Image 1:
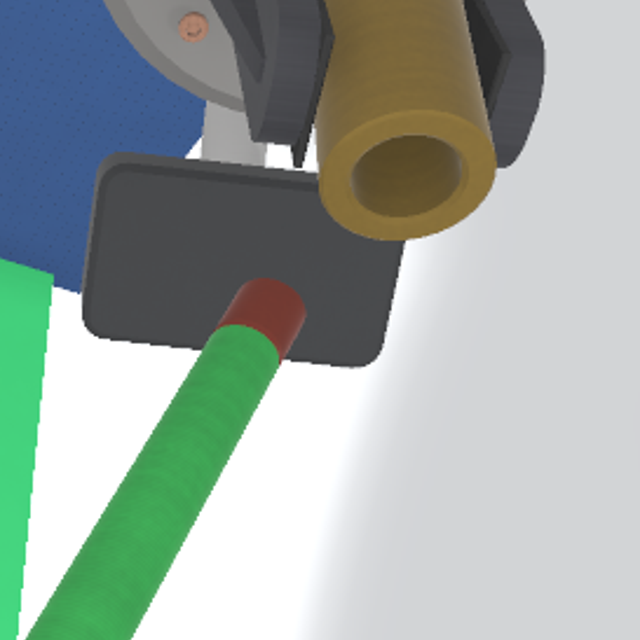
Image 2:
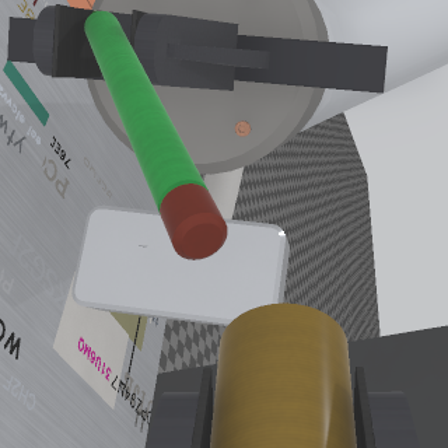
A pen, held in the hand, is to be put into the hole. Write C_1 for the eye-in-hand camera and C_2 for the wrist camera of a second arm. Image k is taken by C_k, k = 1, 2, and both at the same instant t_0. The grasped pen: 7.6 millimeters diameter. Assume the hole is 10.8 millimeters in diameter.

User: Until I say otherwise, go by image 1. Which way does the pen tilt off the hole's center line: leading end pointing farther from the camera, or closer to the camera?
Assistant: Farther
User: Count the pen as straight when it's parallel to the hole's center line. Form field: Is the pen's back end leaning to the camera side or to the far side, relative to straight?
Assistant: The back end leans 10° to the camera side.
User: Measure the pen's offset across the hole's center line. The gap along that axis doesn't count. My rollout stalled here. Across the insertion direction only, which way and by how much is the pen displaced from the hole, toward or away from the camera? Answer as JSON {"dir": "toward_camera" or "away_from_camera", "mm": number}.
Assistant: {"dir": "away_from_camera", "mm": 9}
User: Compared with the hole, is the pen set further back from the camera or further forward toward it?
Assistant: Further back
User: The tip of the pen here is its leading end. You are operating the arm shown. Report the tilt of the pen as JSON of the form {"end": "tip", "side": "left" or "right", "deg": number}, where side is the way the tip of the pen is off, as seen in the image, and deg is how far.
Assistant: {"end": "tip", "side": "right", "deg": 19}
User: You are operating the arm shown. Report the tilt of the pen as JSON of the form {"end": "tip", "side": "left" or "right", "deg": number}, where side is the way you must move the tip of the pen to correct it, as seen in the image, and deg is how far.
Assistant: {"end": "tip", "side": "left", "deg": 19}
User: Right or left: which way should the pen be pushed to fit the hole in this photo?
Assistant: It should be pushed to the right.
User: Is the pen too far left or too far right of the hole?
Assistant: left
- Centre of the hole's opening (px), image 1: (406, 181)
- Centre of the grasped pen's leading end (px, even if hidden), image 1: (273, 302)
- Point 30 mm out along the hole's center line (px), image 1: (436, 402)
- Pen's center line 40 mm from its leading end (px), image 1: (123, 561)
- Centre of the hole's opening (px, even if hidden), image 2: (283, 346)
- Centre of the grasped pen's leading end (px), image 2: (202, 240)
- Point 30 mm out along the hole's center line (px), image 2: (284, 206)
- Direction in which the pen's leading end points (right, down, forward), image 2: [0.38, 0.45, -0.81]
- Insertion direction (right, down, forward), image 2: [0.02, 0.54, -0.84]
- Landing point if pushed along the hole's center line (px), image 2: (197, 277)
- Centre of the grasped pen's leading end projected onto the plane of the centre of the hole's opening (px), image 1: (272, 259)
